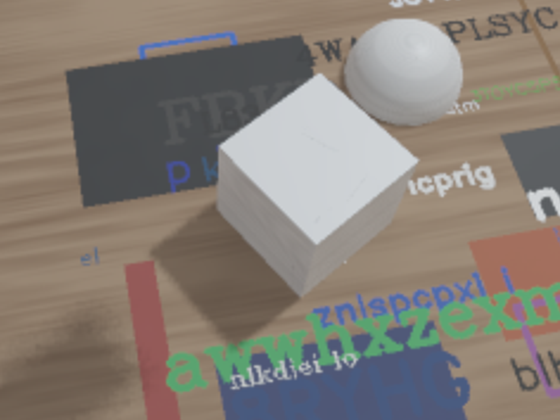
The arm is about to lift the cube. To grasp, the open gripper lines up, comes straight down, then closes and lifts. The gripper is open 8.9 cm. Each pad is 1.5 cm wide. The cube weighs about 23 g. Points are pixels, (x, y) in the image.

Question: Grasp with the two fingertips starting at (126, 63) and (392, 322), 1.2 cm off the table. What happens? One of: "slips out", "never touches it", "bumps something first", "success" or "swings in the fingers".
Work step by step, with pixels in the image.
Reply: Way in: clear.
The fingers overlap it by 1.7 cm from their tips.
Width at the pads: 2.9 cm
Once gripped, the pads press on it head-on.
Weight: about 23 g
Center of mass: (310, 187), 1.0 cm horizontally from the middle of where it's gripped
The pads can hold that.
Answer: success
